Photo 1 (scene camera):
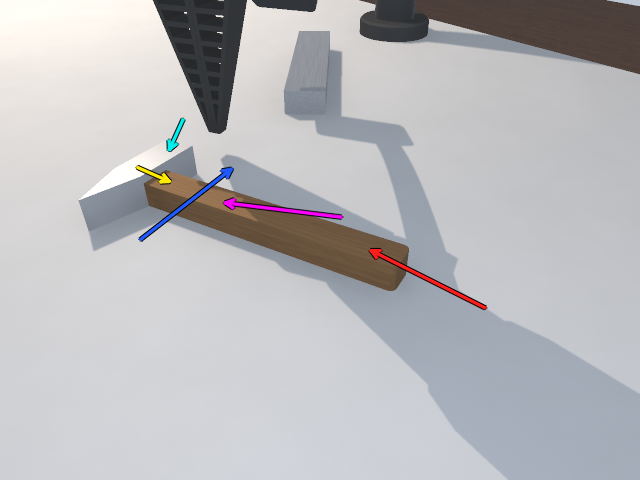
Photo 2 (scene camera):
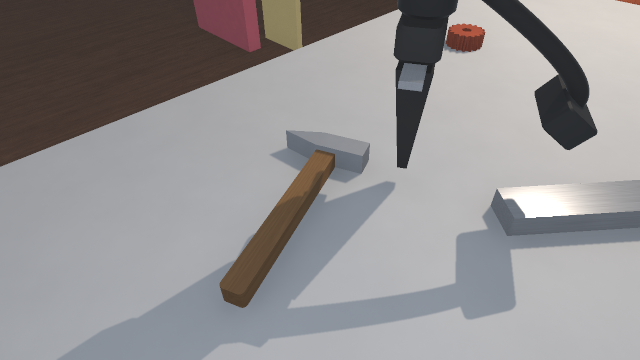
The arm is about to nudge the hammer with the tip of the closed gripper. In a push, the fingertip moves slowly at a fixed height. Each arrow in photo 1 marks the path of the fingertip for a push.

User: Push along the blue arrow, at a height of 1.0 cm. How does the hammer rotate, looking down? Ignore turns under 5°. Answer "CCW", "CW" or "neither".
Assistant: CCW
